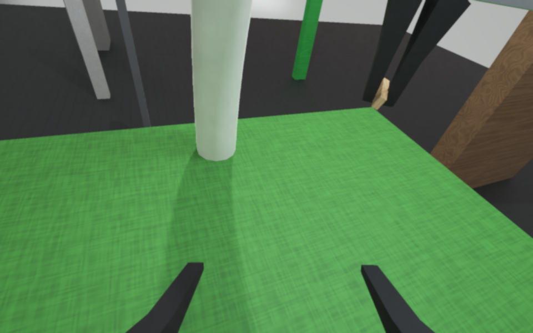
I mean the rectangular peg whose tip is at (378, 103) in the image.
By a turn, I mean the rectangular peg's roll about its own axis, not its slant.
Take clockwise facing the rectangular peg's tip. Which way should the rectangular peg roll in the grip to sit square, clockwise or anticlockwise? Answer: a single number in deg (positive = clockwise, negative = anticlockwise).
-18

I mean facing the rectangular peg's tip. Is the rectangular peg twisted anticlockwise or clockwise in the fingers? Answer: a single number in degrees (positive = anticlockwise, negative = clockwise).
-18

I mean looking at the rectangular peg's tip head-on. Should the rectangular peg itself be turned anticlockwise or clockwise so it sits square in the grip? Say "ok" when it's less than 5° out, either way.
Anticlockwise

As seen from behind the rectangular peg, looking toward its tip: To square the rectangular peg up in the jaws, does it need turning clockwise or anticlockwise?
Clockwise
